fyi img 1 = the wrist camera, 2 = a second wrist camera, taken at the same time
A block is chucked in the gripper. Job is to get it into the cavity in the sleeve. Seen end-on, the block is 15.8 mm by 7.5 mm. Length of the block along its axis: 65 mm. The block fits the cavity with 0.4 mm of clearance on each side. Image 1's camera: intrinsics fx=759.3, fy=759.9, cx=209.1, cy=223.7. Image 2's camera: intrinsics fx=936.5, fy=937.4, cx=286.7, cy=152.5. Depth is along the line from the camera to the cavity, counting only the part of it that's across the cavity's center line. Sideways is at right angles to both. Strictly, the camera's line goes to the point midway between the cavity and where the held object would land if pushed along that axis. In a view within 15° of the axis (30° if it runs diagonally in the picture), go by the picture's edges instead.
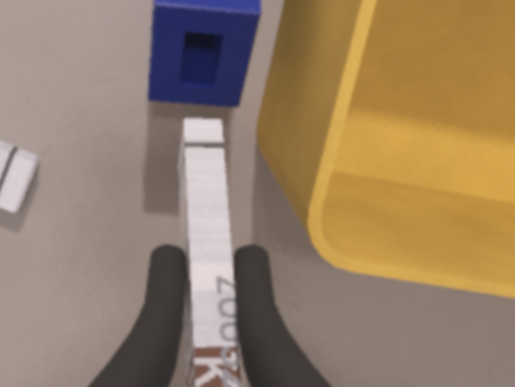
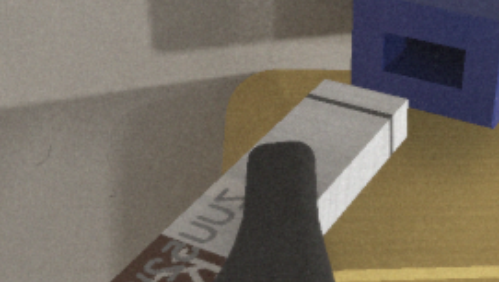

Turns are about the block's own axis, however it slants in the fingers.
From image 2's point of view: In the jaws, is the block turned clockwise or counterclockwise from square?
Clockwise
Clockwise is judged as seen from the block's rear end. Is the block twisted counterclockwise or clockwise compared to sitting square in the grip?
Clockwise
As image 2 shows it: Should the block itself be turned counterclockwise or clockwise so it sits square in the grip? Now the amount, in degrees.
Counterclockwise, 6 degrees
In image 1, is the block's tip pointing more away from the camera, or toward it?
Away
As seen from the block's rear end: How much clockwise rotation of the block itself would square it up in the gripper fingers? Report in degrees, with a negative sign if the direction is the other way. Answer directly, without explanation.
-6
